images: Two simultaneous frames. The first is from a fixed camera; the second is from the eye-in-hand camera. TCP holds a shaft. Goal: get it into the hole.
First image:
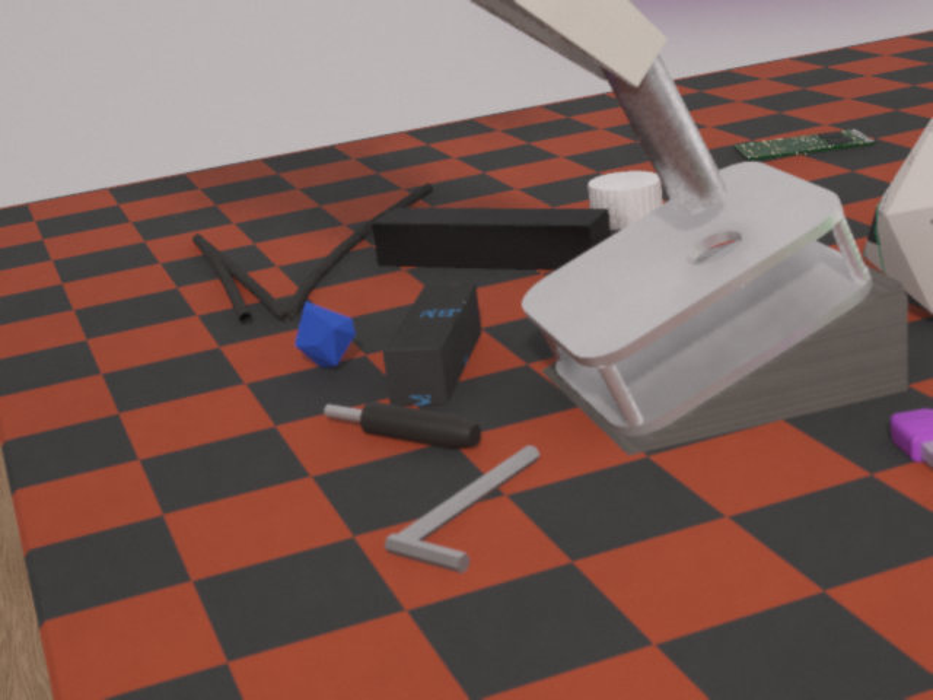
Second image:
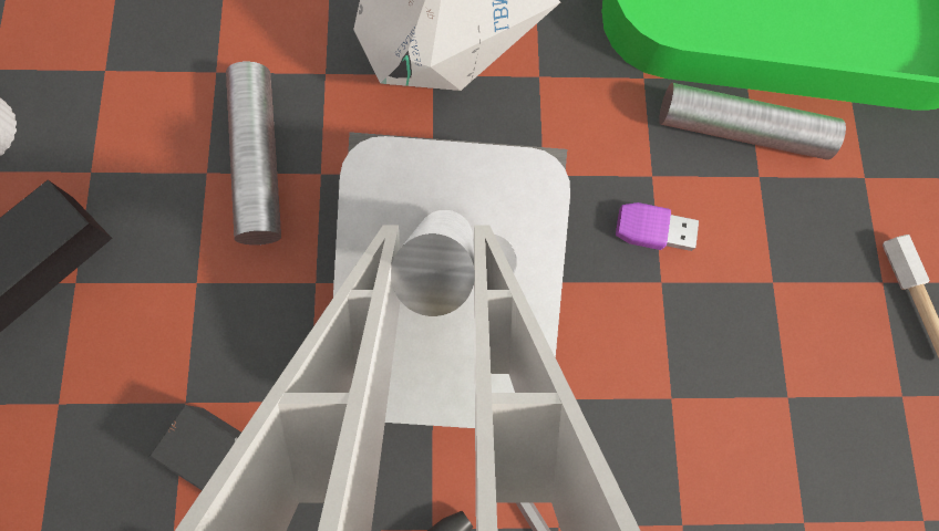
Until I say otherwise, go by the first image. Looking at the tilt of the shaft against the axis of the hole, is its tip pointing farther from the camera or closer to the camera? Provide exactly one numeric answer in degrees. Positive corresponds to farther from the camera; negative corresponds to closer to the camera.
0
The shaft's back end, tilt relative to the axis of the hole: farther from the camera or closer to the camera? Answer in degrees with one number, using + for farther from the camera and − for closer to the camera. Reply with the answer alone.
0
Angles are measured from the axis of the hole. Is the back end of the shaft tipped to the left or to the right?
left
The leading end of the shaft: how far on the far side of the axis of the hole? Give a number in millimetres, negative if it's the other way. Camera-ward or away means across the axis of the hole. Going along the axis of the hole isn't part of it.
+16
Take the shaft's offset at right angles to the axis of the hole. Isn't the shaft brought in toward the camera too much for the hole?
No
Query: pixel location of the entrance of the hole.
(714, 247)
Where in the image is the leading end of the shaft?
(701, 199)
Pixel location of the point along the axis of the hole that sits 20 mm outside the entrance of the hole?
(688, 193)
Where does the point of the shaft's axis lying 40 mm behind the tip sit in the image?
(645, 91)
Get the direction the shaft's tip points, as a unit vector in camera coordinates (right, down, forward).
[0.49, 0.77, 0.40]
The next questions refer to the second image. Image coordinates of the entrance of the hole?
(488, 261)
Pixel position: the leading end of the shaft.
(444, 238)
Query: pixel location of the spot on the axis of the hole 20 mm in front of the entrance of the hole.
(492, 269)
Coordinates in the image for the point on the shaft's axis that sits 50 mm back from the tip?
(437, 260)
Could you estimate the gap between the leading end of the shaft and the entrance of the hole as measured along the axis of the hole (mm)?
9 mm
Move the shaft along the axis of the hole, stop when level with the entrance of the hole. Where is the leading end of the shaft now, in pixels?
(445, 235)
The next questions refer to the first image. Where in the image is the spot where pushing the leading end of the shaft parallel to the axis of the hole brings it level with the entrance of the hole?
(713, 224)
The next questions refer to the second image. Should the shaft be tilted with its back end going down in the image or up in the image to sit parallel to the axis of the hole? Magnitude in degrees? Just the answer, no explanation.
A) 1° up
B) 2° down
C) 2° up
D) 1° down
C
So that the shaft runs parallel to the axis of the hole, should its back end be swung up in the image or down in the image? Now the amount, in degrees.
up, 2°
